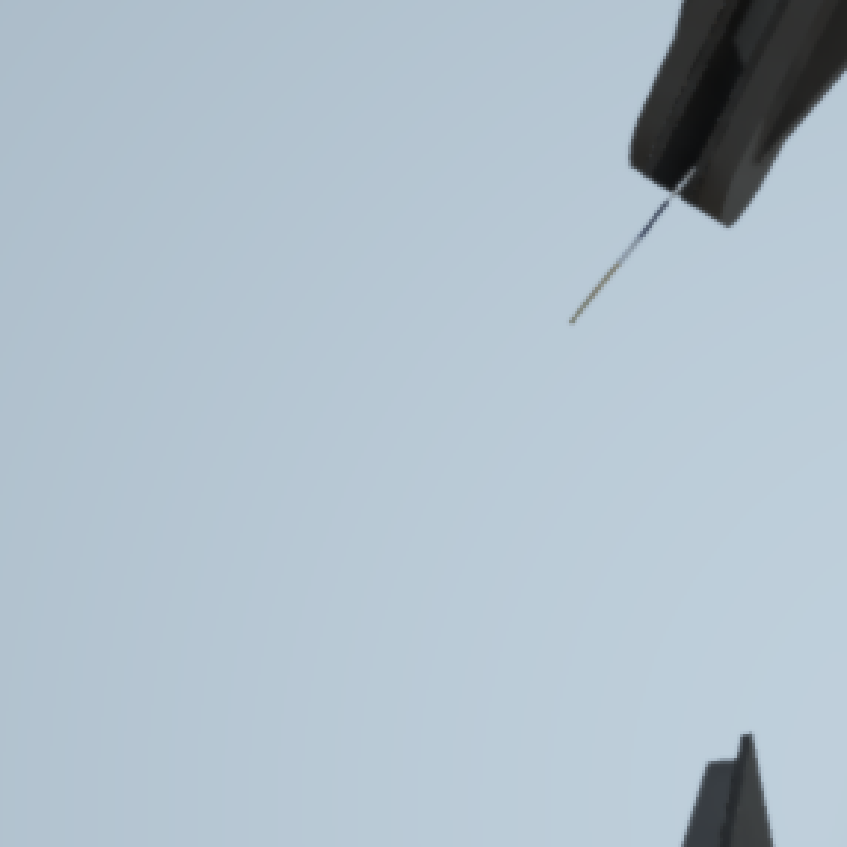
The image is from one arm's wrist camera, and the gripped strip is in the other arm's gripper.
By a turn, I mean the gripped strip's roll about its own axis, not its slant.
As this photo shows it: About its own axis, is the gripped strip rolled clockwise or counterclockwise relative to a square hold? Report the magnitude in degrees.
Clockwise, 18 degrees
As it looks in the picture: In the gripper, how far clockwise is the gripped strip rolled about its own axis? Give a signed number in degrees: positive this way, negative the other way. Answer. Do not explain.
18
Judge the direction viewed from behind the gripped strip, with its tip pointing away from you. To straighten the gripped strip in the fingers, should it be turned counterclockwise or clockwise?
Clockwise
